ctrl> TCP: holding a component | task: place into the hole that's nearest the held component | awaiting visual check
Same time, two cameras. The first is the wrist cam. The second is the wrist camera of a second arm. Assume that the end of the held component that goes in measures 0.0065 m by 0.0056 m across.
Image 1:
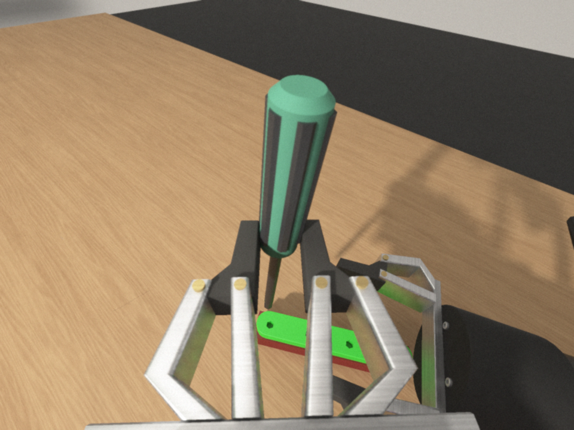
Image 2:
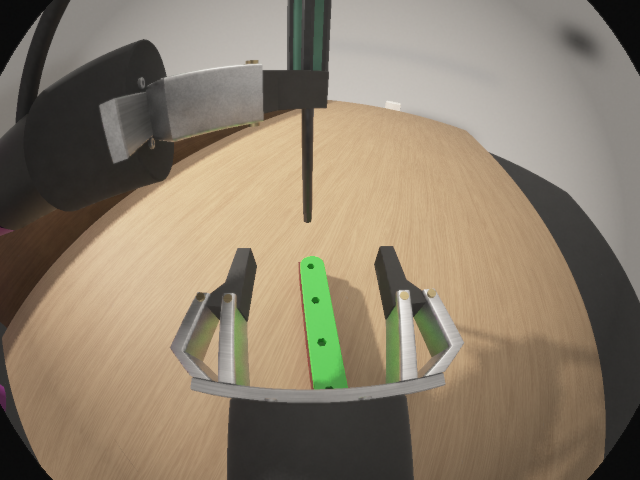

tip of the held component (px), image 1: (268, 305)
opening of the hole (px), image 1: (270, 324)
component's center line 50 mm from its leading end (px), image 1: (272, 275)
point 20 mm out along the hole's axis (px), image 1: (269, 316)
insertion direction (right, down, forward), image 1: [-0.03, 0.67, 0.74]
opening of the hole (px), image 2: (310, 266)
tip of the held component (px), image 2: (307, 220)
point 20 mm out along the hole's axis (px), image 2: (311, 250)
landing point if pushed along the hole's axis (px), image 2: (307, 266)
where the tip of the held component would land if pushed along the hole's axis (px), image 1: (268, 328)

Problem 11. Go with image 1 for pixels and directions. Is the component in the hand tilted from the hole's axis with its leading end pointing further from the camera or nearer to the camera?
further

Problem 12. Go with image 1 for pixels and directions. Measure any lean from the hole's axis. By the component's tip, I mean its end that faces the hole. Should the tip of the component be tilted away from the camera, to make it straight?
No

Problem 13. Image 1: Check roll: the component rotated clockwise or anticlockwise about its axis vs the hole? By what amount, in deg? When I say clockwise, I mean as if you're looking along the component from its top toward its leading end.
Hard to tell from this view: probably between 5 degrees anticlockwise and 38 degrees anticlockwise. A closer look or another angle would help.

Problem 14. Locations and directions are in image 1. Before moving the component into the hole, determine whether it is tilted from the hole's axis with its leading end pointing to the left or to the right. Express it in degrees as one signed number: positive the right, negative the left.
-4

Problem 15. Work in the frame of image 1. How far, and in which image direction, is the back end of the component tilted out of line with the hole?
4° to the right

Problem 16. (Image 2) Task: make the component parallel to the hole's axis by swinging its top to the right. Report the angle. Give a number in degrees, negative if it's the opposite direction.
1
